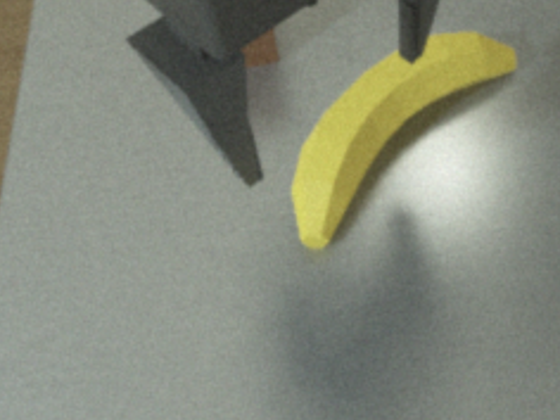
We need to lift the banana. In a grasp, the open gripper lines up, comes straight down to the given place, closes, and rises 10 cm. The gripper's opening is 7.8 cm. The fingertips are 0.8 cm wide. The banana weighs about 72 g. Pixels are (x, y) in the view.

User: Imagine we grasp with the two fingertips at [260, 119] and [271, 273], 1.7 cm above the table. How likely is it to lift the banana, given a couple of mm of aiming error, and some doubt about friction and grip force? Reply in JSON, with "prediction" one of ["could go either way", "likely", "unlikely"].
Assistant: {"prediction": "unlikely"}
